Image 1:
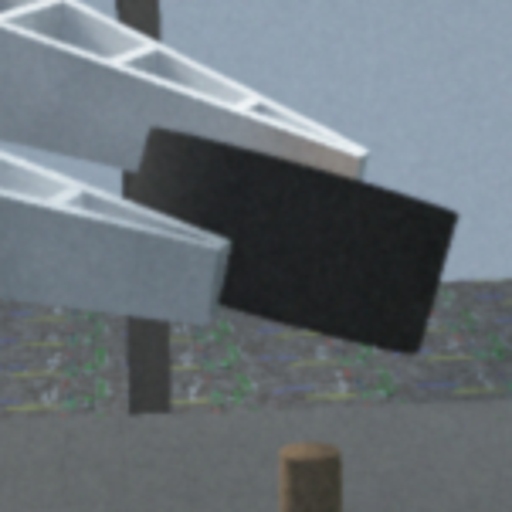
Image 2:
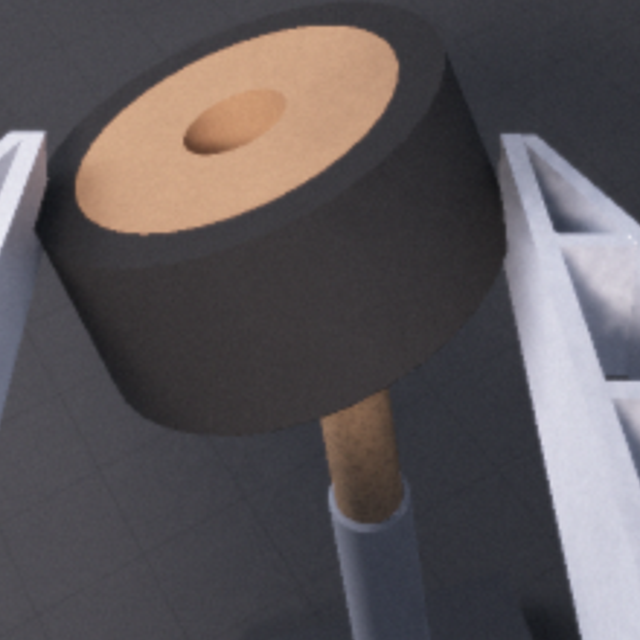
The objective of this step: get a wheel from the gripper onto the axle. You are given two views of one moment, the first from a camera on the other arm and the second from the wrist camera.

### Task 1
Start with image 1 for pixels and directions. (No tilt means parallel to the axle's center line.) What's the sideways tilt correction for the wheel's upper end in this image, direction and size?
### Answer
Left, 17°
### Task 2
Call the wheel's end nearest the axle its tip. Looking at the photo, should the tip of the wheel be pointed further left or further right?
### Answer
It should be pointed further right.
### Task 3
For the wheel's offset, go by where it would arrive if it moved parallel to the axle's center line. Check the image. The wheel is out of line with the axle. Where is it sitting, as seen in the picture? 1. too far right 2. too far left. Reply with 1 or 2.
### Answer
2
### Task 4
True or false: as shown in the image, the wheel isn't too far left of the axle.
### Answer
False
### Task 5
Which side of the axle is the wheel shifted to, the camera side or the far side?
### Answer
The far side, 5.0 mm.
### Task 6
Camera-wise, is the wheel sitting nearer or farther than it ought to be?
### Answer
farther
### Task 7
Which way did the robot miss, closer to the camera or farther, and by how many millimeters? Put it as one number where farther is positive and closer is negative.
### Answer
+5.0 mm
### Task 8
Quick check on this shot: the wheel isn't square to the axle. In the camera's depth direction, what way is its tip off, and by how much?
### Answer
Toward the camera, 9°
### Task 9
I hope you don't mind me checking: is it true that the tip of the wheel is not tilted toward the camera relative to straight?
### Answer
No
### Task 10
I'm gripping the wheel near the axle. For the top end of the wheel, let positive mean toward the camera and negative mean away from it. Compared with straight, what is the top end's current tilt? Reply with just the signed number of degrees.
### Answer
-9
